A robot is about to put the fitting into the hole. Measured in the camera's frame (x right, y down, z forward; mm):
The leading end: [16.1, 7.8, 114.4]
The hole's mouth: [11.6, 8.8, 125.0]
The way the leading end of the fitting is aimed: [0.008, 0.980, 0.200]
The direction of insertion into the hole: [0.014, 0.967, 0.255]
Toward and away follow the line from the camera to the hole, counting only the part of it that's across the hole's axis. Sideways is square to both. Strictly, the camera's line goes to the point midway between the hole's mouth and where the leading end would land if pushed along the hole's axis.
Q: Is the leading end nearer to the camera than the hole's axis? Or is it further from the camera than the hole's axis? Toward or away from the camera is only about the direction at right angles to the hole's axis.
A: nearer

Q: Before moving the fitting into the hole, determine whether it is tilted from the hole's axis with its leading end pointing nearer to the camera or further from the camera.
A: nearer

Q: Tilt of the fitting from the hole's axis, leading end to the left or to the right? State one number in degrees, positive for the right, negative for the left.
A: 0

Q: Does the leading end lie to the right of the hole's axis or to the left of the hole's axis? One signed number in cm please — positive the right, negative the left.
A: 0.57
